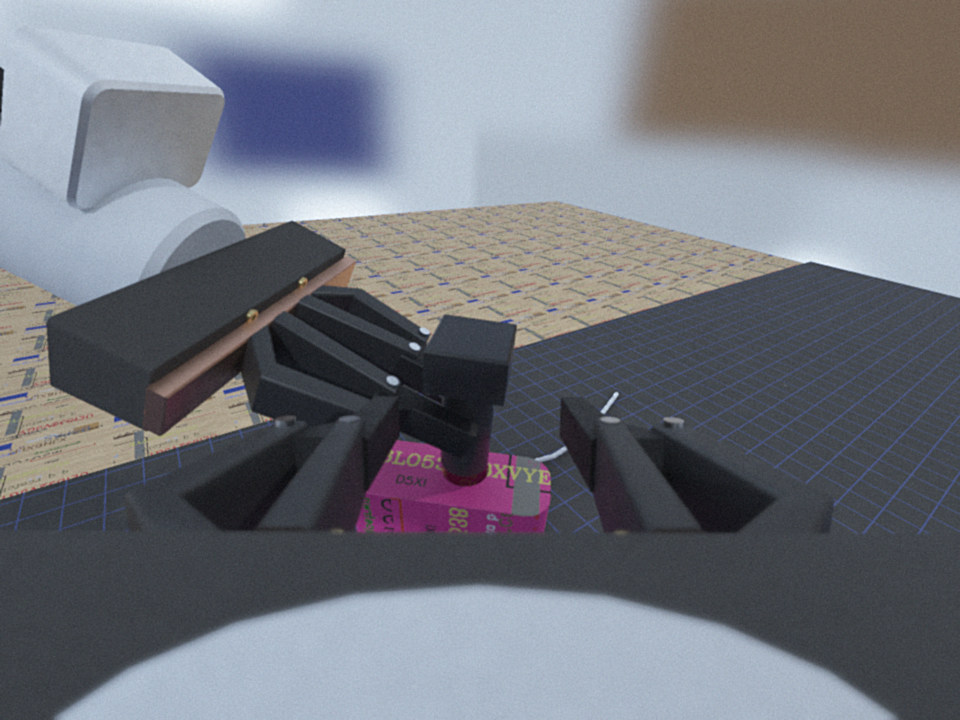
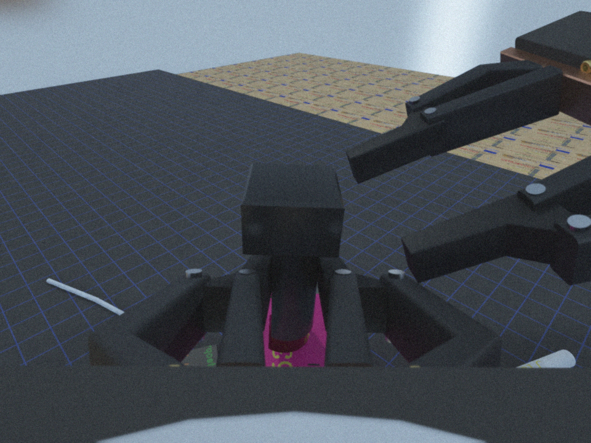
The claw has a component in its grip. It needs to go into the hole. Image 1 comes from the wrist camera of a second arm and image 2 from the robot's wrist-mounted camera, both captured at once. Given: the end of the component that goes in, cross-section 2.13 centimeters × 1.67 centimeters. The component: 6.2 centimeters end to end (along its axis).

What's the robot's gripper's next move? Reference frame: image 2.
Move the component 1.0 mm left. Then slide it straight in.
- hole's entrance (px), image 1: (465, 467)
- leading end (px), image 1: (464, 458)
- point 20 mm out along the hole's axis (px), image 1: (466, 435)
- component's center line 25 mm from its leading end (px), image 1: (467, 414)
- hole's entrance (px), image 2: (283, 331)
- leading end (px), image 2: (287, 320)
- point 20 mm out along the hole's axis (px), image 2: (286, 296)
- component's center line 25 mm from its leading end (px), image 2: (289, 271)
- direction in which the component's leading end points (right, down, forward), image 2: [-0.04, 0.85, 0.52]
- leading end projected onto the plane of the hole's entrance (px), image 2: (286, 332)
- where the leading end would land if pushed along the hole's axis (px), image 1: (464, 469)
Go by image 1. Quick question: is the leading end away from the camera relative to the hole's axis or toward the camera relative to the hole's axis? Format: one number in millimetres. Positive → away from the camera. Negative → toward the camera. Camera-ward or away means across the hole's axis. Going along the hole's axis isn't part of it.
-0.9
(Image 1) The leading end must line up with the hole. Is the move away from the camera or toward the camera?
away
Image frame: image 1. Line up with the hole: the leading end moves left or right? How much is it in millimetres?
0.6 mm right
